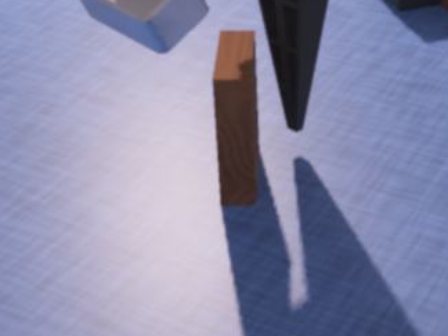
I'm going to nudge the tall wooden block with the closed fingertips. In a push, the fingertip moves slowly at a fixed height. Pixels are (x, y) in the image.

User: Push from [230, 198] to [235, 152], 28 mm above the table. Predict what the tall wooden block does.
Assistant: It slides along with almost no turn.
